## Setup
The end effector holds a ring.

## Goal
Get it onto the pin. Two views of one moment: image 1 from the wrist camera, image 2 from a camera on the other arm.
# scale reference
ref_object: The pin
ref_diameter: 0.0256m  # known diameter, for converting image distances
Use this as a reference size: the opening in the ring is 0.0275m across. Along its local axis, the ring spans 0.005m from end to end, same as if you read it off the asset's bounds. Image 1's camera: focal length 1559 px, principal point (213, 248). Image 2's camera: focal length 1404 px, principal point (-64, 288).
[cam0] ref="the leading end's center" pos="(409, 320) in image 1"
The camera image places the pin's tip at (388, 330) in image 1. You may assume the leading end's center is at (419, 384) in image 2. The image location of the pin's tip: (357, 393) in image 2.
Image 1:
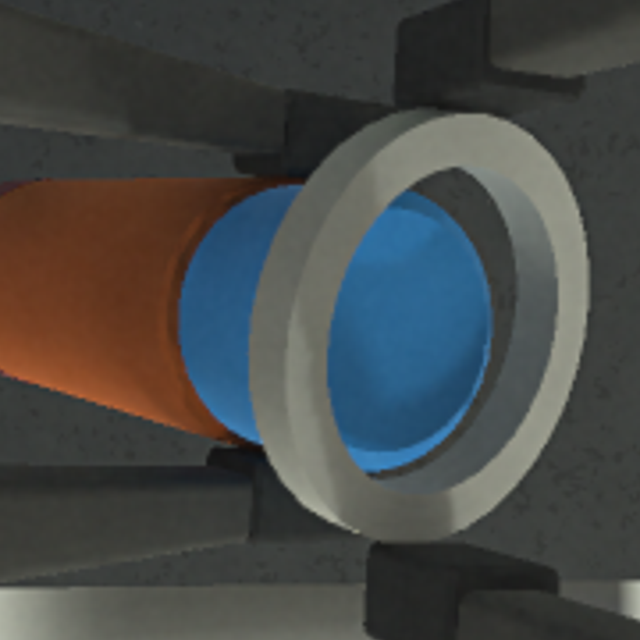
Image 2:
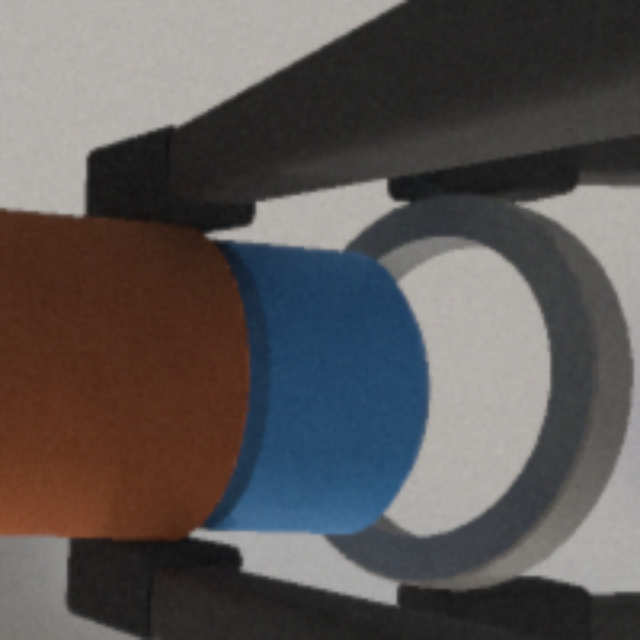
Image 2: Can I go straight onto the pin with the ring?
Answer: Not yet. Swing the ring's back end 7° up in the image and 13° toward the camera, pivoting on its leading end. Move the ring 1 mm down in the image and 2 mm away from the camera. Then guide it straight on.
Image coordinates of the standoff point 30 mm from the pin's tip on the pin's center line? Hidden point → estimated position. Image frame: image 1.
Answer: (624, 364)
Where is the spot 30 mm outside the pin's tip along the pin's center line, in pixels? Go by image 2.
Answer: (630, 409)
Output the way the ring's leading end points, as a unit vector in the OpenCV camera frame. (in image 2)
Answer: [-0.86, -0.20, -0.46]
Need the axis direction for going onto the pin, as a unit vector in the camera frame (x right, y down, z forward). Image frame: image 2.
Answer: [-0.96, -0.07, -0.27]
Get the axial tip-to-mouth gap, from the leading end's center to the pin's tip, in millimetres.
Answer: 5 mm
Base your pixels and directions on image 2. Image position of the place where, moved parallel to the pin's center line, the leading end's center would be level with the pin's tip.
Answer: (368, 380)
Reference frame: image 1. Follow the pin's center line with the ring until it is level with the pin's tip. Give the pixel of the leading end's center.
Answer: (374, 316)
